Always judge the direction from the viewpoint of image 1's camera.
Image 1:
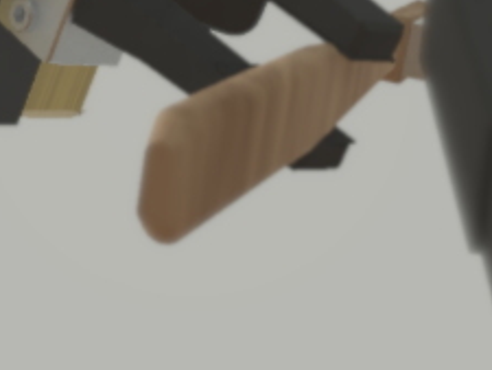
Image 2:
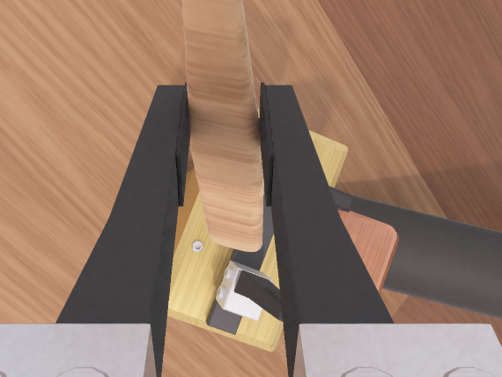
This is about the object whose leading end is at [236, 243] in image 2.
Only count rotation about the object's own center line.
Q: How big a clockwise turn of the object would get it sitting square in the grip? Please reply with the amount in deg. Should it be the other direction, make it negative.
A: +16

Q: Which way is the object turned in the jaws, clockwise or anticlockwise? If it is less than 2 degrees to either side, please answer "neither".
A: Anticlockwise
